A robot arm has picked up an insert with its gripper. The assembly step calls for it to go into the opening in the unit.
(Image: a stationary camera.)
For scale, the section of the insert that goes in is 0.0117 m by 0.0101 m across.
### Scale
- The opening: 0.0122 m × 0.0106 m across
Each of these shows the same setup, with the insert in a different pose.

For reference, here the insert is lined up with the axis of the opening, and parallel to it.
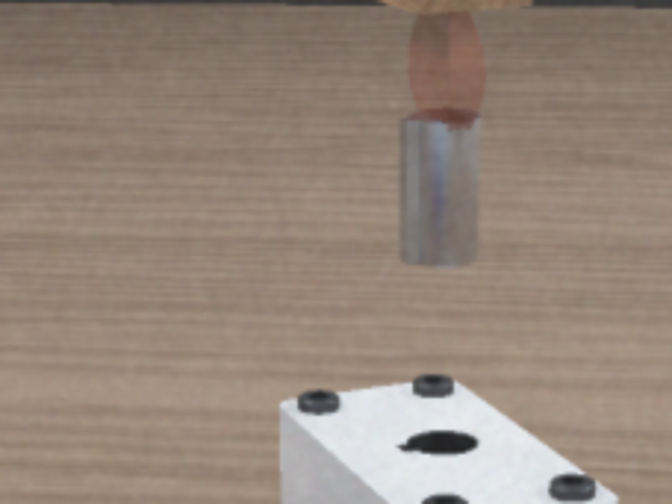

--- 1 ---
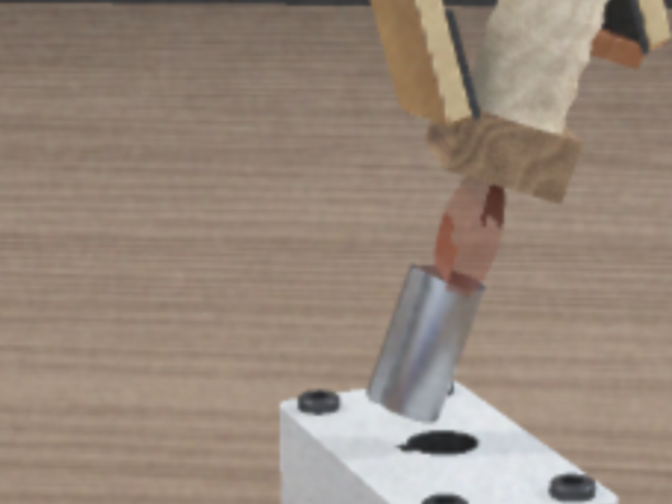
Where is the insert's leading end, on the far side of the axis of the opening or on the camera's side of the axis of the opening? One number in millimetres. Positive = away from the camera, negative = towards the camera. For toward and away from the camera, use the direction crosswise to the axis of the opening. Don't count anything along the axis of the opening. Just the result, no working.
-2.2

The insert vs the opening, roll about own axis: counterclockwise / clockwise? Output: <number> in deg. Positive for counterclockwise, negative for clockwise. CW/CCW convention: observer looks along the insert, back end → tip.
-14

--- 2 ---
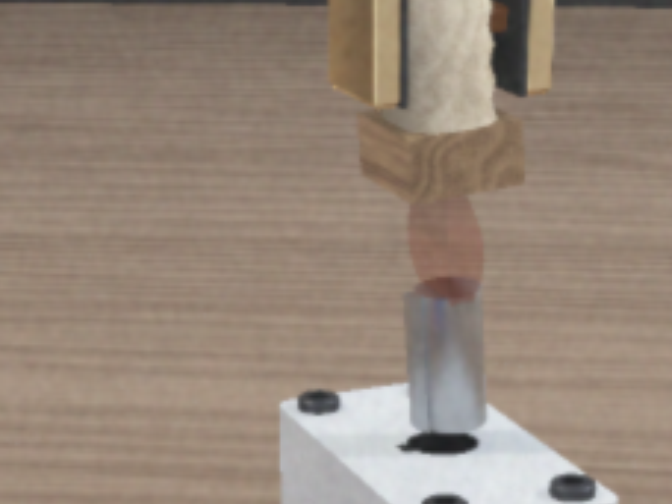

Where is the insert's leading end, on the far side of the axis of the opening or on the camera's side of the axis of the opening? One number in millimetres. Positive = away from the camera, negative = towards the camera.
-0.4

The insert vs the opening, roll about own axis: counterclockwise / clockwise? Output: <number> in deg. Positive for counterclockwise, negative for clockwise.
0
